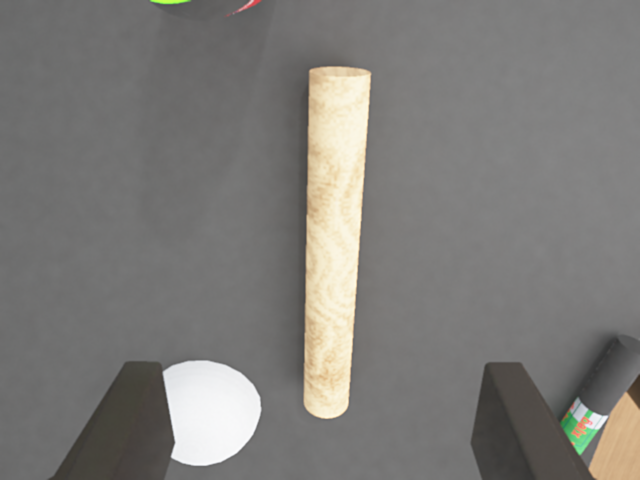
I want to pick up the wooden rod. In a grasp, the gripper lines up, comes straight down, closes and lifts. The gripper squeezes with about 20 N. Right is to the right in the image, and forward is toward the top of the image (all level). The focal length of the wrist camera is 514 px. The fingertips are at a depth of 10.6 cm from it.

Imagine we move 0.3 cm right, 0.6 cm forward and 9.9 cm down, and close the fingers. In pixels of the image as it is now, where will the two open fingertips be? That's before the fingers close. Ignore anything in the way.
(246, 195) and (416, 195)

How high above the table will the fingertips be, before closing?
3.2 cm

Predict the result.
The fingers miss it, and close on air.

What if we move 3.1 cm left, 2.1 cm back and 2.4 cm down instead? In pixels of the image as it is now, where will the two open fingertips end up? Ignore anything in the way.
(86, 394) and (323, 394)

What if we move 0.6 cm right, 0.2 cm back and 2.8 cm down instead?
(224, 328) and (471, 328)
